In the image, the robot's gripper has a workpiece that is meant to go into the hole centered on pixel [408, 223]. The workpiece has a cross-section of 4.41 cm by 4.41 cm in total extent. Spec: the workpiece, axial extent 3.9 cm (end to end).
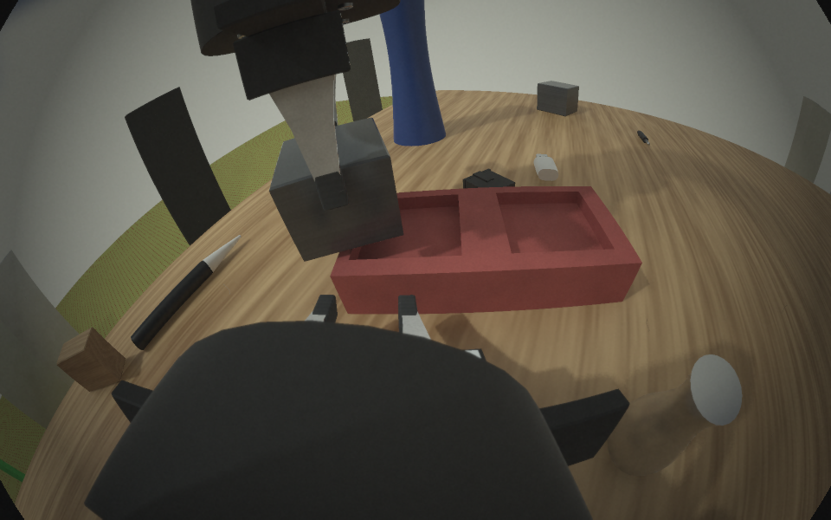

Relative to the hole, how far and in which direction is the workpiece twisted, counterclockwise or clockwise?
It's twisted 19° counterclockwise.
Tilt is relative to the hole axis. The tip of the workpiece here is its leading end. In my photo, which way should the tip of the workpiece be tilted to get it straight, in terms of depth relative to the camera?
Toward the camera
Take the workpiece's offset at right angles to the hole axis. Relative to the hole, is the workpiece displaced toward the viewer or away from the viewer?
Away from the viewer
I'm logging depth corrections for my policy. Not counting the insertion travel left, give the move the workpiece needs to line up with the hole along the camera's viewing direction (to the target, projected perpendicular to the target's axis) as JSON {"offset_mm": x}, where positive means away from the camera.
{"offset_mm": -10.2}
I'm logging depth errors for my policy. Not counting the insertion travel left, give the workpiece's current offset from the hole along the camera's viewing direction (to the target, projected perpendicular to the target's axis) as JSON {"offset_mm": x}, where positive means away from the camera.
{"offset_mm": 10.2}
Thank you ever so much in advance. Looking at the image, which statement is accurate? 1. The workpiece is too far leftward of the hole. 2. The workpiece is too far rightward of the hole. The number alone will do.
1
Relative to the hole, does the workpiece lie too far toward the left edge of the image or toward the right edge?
It lies too far toward the left edge.
